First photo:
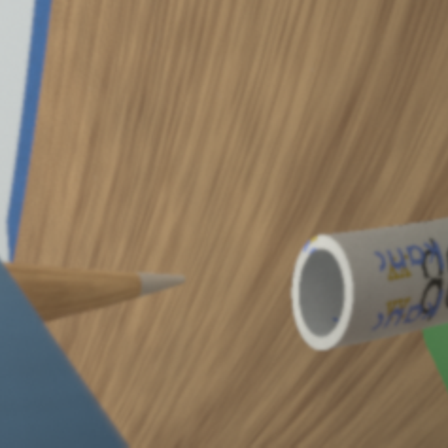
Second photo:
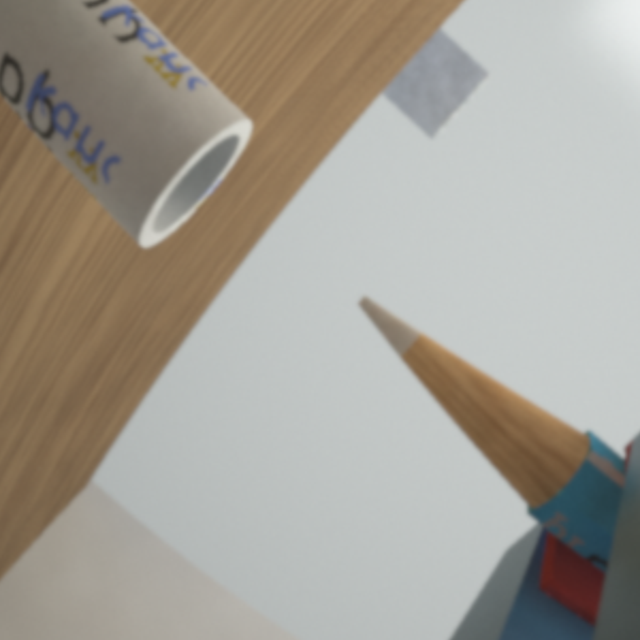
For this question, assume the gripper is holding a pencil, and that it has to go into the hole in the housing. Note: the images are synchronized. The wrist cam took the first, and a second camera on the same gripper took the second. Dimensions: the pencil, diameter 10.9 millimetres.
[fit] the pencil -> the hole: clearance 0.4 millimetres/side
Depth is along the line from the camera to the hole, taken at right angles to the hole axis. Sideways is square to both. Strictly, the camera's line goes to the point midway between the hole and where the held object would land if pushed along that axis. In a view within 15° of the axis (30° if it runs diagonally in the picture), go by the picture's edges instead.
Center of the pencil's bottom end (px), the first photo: x=183, y=279
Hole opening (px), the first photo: x=320, y=292
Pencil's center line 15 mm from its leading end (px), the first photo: x=71, y=291
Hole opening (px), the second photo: x=196, y=183
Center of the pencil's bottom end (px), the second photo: x=361, y=299
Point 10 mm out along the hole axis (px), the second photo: x=275, y=258
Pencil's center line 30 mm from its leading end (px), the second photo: x=589, y=495
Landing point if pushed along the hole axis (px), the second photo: x=220, y=171
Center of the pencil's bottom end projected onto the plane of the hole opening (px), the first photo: x=305, y=268

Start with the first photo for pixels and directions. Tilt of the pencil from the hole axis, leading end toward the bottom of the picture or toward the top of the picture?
Up

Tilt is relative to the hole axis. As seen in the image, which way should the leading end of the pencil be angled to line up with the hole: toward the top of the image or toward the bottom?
bottom

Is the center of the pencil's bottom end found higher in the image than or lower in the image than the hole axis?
Higher

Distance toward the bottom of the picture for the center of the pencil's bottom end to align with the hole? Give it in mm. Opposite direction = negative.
+3.6

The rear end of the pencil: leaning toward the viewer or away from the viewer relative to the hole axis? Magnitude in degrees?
Toward, 4°

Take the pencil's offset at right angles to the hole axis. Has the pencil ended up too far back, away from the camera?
Yes

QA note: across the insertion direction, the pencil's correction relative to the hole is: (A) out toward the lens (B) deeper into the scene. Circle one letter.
A

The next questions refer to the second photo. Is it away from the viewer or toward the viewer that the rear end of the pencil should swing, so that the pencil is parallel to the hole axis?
Away
